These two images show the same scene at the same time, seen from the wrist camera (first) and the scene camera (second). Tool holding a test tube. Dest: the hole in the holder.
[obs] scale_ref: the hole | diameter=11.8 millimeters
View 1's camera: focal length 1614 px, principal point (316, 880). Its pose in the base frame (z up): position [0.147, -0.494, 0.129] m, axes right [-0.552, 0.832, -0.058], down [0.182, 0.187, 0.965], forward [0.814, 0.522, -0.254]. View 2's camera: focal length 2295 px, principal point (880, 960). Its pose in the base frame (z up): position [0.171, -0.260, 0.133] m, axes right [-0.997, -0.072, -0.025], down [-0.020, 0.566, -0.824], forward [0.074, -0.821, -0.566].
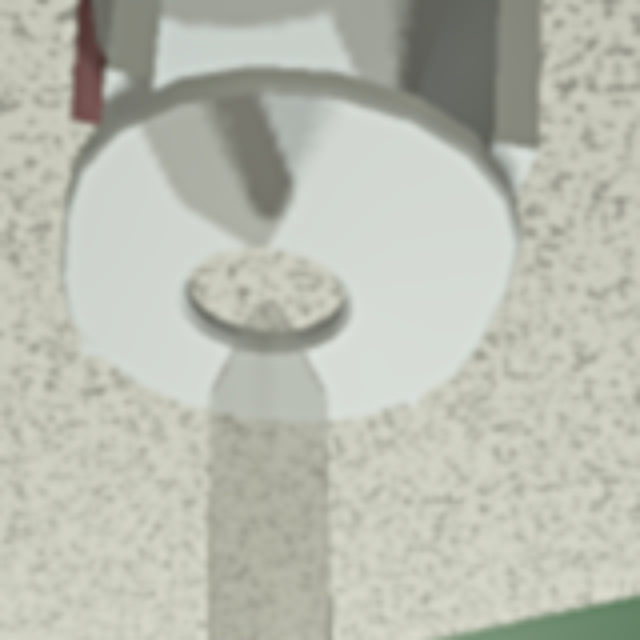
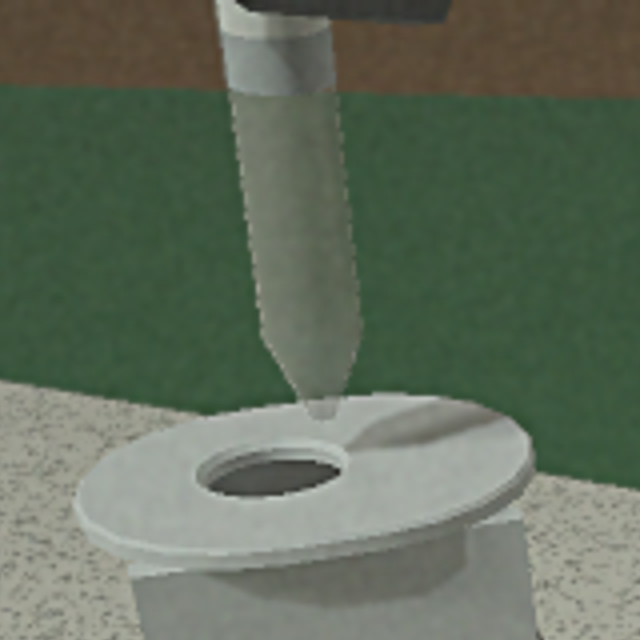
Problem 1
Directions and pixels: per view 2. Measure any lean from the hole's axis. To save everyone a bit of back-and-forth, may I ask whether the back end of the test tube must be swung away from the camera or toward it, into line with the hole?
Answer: Away
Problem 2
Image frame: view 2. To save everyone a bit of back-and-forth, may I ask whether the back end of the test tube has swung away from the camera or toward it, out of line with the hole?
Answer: Toward
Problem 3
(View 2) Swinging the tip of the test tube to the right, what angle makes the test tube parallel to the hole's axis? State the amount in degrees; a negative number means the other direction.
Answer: +2.4
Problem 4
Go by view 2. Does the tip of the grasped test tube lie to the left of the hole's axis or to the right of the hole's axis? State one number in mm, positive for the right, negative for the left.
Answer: +4.9
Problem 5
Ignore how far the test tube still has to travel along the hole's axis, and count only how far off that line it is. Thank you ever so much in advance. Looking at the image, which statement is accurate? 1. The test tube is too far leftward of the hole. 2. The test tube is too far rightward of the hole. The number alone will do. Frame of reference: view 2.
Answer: 2
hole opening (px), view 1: (265, 303)
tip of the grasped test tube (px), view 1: (267, 308)
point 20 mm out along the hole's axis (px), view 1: (246, 550)
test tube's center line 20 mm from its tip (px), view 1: (269, 565)
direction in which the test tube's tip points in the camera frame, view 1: [-0.02, -0.96, 0.28]
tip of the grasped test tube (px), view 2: (322, 416)
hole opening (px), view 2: (273, 467)
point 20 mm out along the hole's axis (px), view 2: (229, 233)
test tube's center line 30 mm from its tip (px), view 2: (278, 53)
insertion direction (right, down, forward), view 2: [0.03, 0.82, 0.57]
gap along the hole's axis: 3.7 mm
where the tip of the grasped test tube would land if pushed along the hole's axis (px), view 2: (329, 457)
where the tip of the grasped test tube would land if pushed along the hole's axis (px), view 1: (270, 263)
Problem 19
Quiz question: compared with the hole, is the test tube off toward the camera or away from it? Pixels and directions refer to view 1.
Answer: Toward it
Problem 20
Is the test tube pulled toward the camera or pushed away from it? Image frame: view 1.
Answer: pulled
